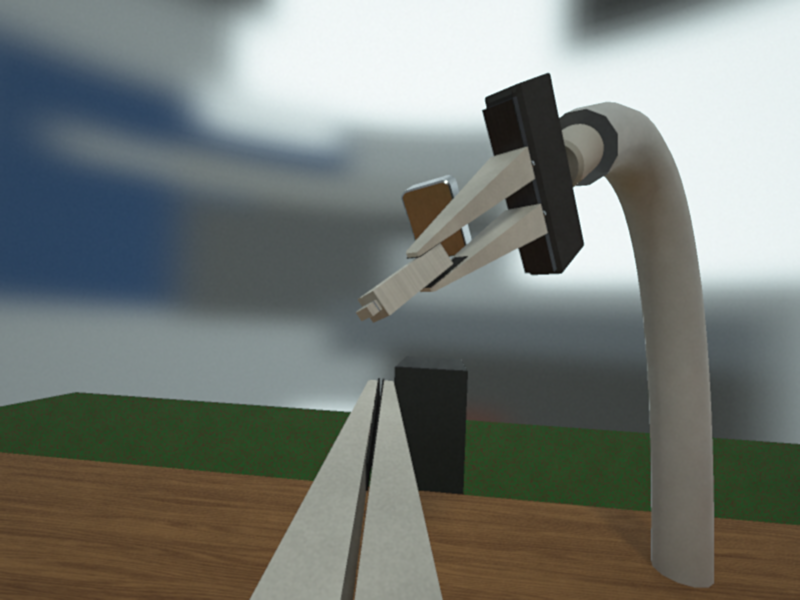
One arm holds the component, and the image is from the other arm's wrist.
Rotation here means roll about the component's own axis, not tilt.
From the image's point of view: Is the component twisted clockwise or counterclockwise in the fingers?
counterclockwise
